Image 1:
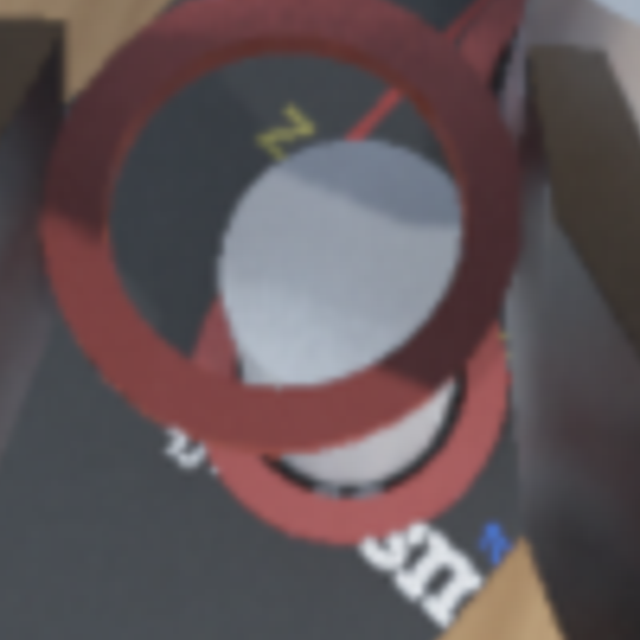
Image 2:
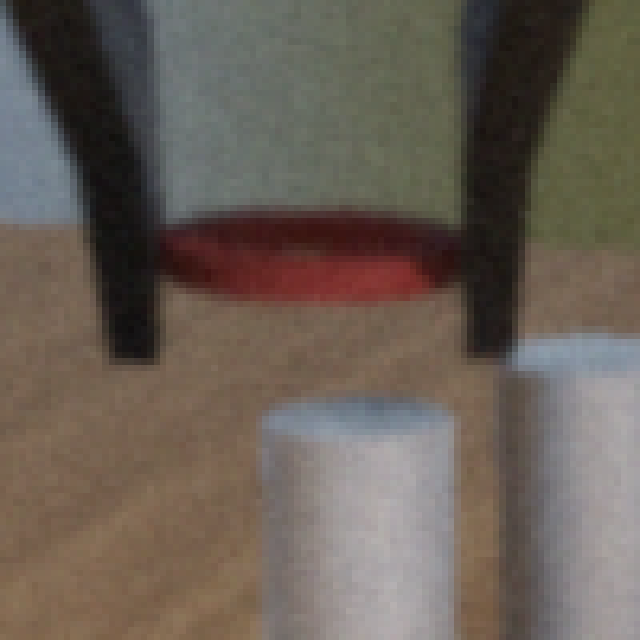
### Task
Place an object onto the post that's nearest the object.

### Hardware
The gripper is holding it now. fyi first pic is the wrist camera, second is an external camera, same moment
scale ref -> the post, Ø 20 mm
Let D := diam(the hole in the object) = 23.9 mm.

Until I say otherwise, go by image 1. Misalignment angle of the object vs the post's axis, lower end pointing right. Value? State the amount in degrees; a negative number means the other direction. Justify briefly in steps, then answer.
Lower end at (287, 218)
10 mm back along its center line: (287, 183)
If it were straight, that would be at (282, 183)
The difference has a component of 4.8 px right
At about 15.74 px/mm, that's 4.8 / 15.74 = 0.3 mm
Its back end leans asin(0.3 / 10) = 2° that way, so its lower end points left
So: -2
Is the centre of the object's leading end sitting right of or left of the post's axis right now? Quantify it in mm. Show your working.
Lower end at (287, 218), post at (353, 267)
Gap along the axis ≈ 15.3 mm
Pushed straight on, it lands at (292, 265)
Its miss has a component of 61.3 px left
Scale that way ≈ 13.23 px/mm
Offset = 61.3 / 13.23 = 4.6 mm
So: left, 4.6 mm
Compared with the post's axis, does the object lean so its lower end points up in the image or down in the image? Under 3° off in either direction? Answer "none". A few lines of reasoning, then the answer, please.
Lower end at (287, 218)
10 mm back along its center line: (287, 183)
If it were straight, that would be at (282, 183)
The difference has a component of 0.1 px up in the image
At about 15.28 px/mm, that's 0.1 / 15.28 = 0.0 mm
Its back end leans asin(0.0 / 10) = 0° that way
So: none
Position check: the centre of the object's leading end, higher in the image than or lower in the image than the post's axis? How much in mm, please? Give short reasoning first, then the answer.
Lower end at (287, 218), post at (353, 267)
Gap along the axis ≈ 15.3 mm
Pushed straight on, it lands at (292, 265)
Its miss has a component of 0.7 px up in the image
Scale that way ≈ 13.06 px/mm
Offset = 0.7 / 13.06 = 0.1 mm
So: higher, 0.1 mm
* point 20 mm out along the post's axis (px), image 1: (355, 205)
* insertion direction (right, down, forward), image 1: [-0.10, 0.37, 0.93]
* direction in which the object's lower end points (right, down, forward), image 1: [-0.13, 0.36, 0.92]
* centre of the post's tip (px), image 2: (357, 418)
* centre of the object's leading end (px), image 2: (311, 275)
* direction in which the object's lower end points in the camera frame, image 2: [-0.02, 0.99, 0.17]
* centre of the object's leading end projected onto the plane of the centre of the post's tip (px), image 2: (313, 418)
